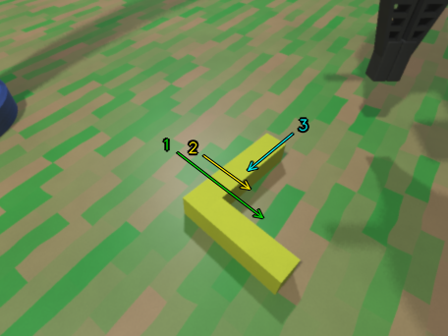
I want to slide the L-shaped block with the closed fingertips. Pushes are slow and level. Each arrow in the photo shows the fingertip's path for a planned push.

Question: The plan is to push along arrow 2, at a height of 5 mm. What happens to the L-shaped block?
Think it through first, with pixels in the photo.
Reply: The push goes from [203, 155] to [249, 188].
In the photo, it goes mostly right.
The center of mass is at [240, 200].
The push's line passes above the center of mass.
Pushing right, above the center of mass, turns it clockwise.
Answer: It slides, and turns clockwise by about 25° (seen from above).
